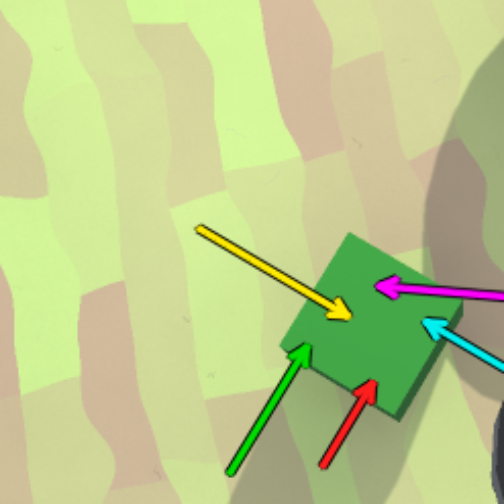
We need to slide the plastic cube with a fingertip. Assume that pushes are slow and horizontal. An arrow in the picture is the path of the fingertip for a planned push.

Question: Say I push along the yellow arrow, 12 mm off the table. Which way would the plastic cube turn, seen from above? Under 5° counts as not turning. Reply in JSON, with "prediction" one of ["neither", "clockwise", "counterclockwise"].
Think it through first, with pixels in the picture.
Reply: The push goes from [199, 228] to [347, 315].
In the picture, it goes mostly right.
The center of mass is at [374, 329].
The push's line passes through the center of mass.
Pushing right, through the center of mass, slides it with almost no turn.
Answer: {"prediction": "neither"}
